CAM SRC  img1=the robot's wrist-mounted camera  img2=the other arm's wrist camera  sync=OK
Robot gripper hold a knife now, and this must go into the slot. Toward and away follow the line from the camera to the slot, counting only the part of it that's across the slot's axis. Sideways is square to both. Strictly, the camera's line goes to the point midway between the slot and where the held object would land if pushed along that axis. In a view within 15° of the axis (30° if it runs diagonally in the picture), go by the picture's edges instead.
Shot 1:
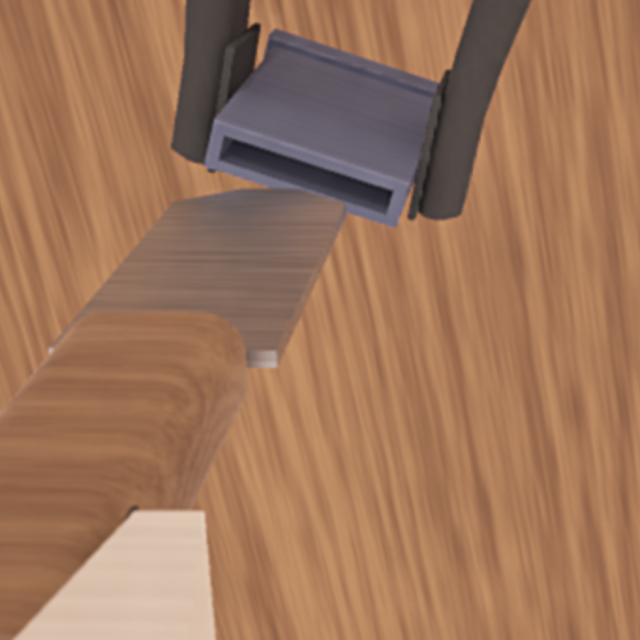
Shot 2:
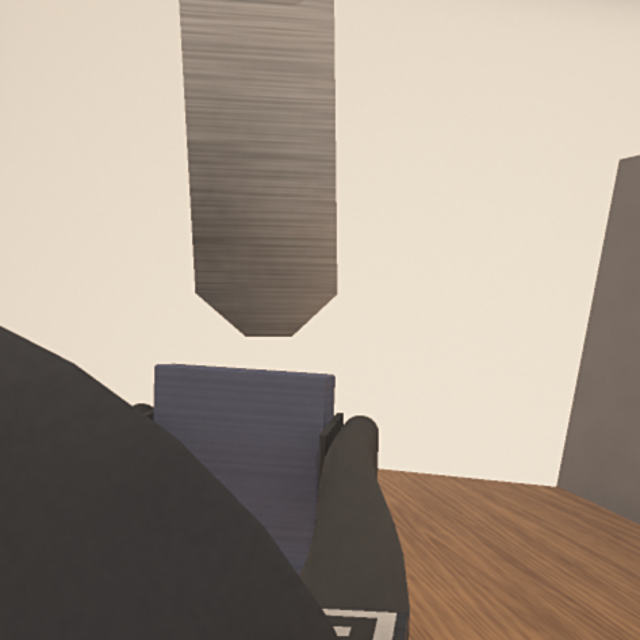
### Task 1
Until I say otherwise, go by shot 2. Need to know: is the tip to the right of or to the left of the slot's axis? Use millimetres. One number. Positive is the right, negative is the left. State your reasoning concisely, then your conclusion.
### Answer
Tip at [268, 336], slot at [246, 369]
Gap along the axis ≈ 6.4 mm
Pushed straight in, it lands at [267, 370]
Its miss has a component of 21.3 px to the right
Scale that way ≈ 5.35 px/mm
Offset = 21.3 / 5.35 = 4.0 mm
So: 4.0
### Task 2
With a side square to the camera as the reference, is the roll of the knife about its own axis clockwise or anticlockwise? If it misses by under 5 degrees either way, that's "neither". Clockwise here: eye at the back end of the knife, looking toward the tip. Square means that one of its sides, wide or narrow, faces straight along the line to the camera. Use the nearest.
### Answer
neither
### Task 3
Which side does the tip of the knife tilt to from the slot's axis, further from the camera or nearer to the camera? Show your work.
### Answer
If it were straight, the knife would be seen about 90° from end-on
It's seen about 83° from end-on
Its back end leans 90 - 83 = 7° nearer to the camera, so its tip points further from the camera
So: further
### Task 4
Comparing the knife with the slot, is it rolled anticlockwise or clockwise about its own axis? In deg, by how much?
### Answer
18 degrees anticlockwise
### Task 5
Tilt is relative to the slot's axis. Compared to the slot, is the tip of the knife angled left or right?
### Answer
Right.
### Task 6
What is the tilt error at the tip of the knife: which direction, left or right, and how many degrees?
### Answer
Right, 4°
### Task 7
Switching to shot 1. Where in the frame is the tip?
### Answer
[271, 191]
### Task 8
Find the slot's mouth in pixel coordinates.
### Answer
[305, 175]
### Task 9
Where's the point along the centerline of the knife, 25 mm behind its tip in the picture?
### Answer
[233, 249]
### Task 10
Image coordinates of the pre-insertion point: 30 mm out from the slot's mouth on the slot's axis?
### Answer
[254, 263]
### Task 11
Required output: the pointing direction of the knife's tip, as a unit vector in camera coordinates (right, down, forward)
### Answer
[0.01, -0.32, 0.95]
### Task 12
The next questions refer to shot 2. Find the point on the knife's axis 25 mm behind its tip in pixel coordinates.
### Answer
[264, 198]
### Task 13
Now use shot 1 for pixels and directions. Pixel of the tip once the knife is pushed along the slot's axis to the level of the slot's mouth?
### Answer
[281, 175]
